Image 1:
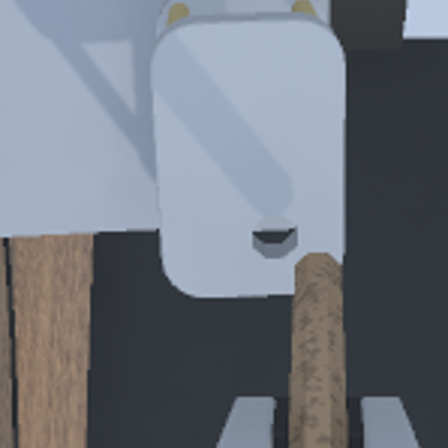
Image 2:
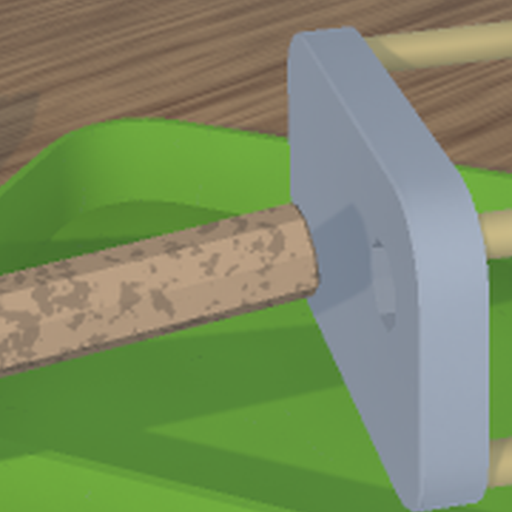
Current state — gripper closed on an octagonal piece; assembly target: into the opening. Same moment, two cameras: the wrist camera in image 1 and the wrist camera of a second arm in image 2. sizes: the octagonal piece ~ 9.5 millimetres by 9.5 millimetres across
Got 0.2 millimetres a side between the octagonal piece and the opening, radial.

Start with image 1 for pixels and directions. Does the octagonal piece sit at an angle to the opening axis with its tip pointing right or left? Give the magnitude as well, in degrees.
Right, 6 degrees
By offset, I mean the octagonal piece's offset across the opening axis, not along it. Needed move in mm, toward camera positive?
5 mm
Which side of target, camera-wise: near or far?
Far.
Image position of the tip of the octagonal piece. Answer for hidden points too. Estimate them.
(318,271)
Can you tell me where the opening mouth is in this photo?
(275,237)
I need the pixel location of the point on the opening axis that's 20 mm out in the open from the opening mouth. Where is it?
(281,278)
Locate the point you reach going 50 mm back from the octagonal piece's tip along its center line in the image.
(318,413)
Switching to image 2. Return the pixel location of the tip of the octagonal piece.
(307,248)
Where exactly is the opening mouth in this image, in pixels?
(383,285)
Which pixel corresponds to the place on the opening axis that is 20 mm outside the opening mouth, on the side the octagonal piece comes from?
(210,309)
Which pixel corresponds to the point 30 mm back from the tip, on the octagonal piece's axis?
(38,316)
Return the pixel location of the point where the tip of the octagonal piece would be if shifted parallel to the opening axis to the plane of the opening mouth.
(392,236)
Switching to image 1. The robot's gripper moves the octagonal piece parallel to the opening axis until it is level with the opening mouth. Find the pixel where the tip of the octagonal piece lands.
(313,252)
